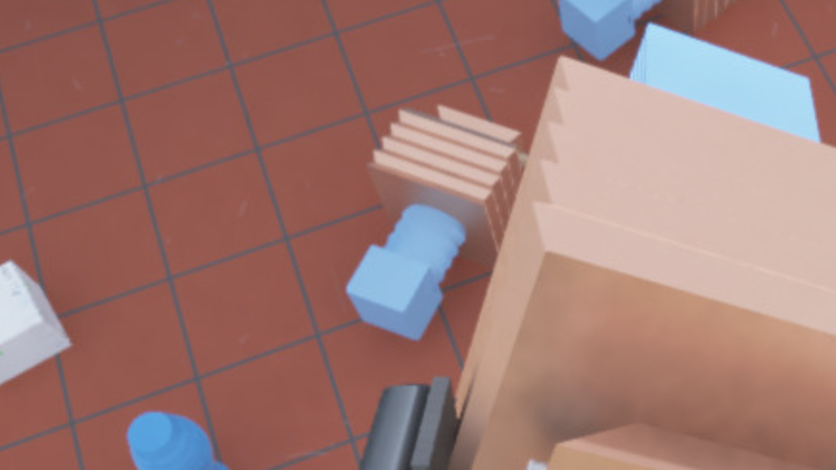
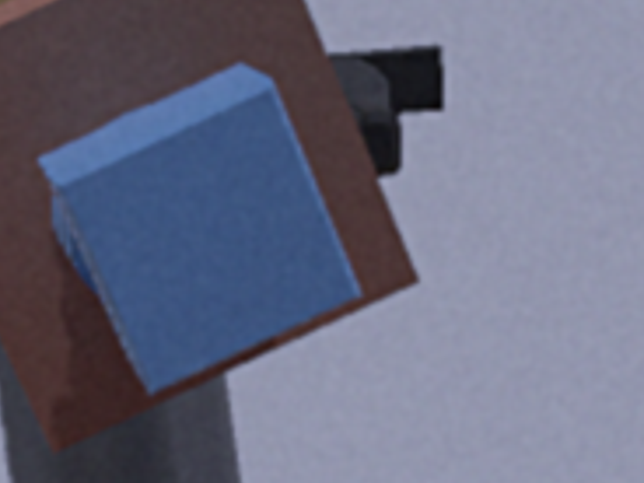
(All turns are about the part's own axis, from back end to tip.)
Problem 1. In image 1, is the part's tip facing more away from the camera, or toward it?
away
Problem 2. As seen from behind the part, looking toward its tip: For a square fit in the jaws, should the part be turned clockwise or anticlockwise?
anticlockwise
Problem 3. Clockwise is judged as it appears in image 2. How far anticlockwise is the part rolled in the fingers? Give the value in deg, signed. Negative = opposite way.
20
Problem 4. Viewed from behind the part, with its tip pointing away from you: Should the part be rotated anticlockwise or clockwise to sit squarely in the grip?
anticlockwise
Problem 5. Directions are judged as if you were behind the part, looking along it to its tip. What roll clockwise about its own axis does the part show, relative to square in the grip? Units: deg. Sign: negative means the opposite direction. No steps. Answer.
20
